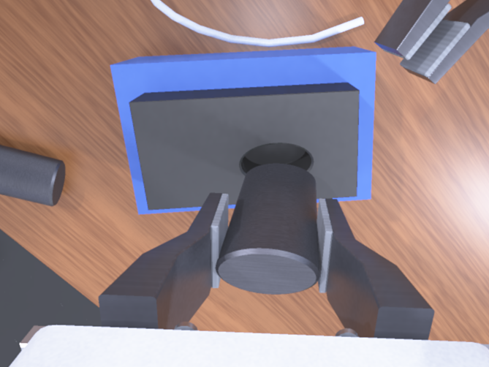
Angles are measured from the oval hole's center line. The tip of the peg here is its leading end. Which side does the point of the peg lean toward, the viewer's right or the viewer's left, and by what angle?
The viewer's right, 7°

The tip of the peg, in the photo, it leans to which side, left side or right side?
right

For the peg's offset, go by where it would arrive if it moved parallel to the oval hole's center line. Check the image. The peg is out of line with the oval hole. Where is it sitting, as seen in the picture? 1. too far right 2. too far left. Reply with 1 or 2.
1

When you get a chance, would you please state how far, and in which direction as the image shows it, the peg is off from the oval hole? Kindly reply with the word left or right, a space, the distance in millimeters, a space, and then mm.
right 0.9 mm

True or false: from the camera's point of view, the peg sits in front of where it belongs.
False

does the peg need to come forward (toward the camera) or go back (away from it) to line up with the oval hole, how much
forward, 4.8 mm

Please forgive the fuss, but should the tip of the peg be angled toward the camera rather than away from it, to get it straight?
No

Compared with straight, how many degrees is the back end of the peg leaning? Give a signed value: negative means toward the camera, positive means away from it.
+4°

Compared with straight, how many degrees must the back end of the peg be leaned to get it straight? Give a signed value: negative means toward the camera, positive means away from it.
-4°

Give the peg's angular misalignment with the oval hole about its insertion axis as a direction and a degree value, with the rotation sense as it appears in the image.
clockwise 6 deg

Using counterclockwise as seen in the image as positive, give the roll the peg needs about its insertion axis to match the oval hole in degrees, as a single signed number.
6
